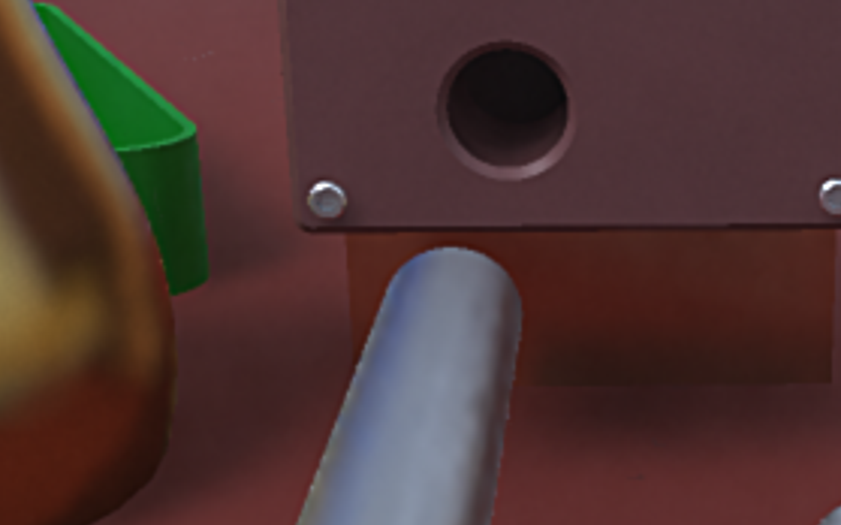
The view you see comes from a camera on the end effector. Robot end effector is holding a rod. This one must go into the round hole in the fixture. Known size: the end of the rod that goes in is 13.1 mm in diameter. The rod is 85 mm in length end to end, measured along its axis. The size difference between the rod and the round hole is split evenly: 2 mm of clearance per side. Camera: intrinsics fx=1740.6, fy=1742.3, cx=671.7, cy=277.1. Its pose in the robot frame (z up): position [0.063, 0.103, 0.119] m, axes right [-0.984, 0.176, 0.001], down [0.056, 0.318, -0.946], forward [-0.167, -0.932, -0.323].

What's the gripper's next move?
It's lined up and straight, so guide it straight in.
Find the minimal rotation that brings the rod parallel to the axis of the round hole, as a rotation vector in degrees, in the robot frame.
[0, 0, 0]
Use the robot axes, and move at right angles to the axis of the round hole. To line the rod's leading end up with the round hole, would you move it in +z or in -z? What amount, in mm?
+z, 0.1 mm
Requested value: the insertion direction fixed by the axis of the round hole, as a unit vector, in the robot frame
[-0.15, -0.99, 0.00]
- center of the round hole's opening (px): [507, 111]
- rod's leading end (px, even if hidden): [454, 310]
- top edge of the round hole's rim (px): [505, 50]
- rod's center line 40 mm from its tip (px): [404, 495]
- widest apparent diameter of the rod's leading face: 118 px
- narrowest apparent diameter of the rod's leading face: 110 px
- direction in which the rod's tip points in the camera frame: [-0.03, -0.32, 0.95]
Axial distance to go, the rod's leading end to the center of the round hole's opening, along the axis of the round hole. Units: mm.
Unclear when looking along the axis: roughly 67 to 92 mm. A look from the side would settle it.
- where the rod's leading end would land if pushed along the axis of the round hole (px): [506, 111]
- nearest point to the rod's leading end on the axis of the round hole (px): [454, 309]
